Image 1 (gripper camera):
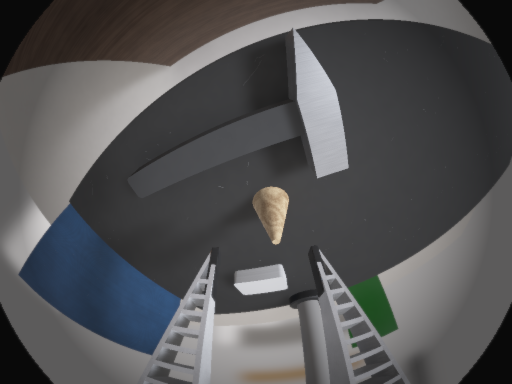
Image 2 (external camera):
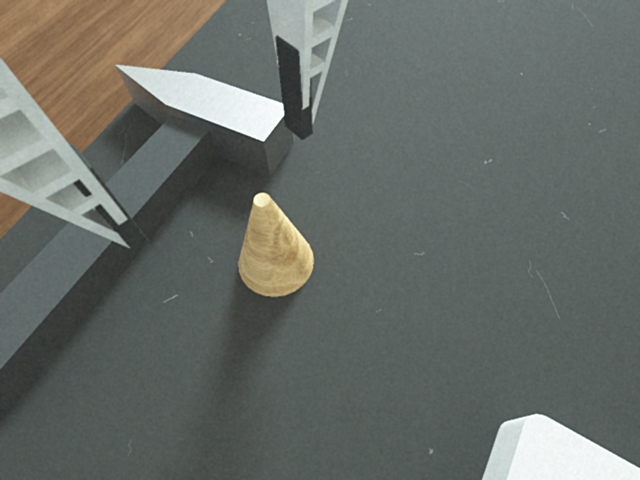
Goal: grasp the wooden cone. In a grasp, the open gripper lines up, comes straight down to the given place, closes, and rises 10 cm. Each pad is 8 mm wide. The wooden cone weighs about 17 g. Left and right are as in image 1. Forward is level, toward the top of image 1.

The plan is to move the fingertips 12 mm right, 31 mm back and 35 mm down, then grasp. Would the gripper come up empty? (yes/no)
yes

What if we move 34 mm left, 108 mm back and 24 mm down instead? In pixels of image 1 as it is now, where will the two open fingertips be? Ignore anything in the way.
(210, 282) and (261, 284)

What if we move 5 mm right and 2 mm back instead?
(226, 253) and (313, 251)

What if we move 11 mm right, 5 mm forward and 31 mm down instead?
(236, 220) and (313, 219)

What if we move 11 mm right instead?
(234, 252) and (321, 248)
